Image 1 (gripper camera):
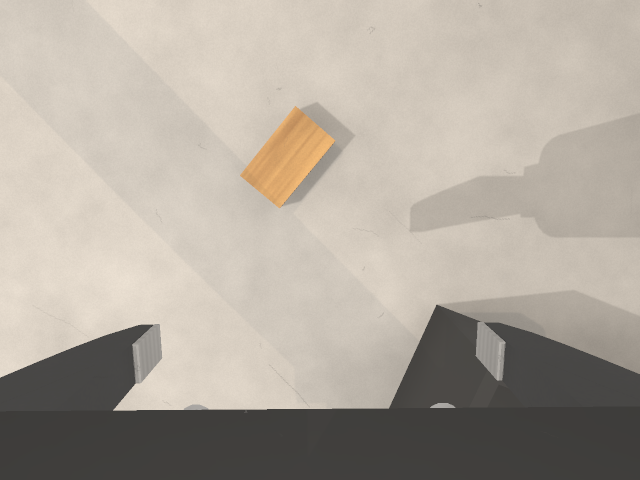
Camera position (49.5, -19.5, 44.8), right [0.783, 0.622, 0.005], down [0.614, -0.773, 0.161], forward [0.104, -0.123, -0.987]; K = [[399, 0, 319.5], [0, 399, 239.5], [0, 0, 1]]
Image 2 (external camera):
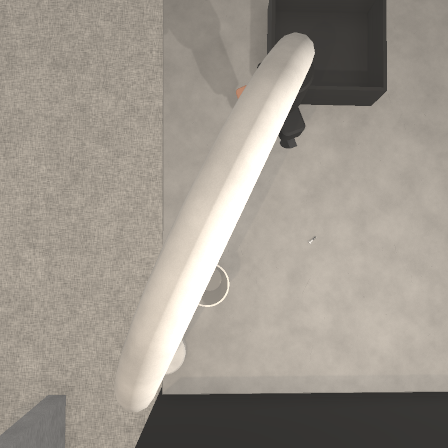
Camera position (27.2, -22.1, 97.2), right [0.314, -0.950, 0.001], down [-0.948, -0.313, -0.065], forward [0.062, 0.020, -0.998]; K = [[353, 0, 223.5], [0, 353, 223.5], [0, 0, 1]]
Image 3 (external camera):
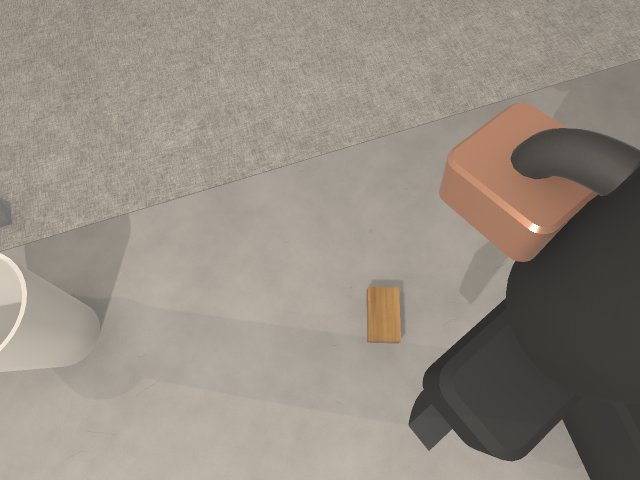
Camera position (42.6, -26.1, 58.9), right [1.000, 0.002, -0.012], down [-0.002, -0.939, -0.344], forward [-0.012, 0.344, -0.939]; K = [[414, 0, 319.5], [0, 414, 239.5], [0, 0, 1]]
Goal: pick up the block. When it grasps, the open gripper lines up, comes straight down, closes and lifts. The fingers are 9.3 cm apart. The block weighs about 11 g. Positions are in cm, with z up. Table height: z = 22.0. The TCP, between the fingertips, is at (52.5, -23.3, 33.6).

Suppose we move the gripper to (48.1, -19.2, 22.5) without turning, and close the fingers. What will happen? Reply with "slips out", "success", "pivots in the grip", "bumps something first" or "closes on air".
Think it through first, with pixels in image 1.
Open fingertips: (217, 155) and (387, 154)
Their height above the table: 0.5 cm
Way in: clear.
The fingers overlap it by 1.0 cm from their tips.
Width at the pads: 3.9 cm
Once gripped, the pads press on it about 10° from head-on.
Weight: about 11 g
Center of mass: (288, 158), 0.3 cm horizontally from the middle of where it's gripped
The pads can hold that.
Answer: success

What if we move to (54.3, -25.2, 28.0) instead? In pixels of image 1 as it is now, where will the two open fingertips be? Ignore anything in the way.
(218, 345) and (427, 344)

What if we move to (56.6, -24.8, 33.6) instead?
(241, 455) and (540, 452)
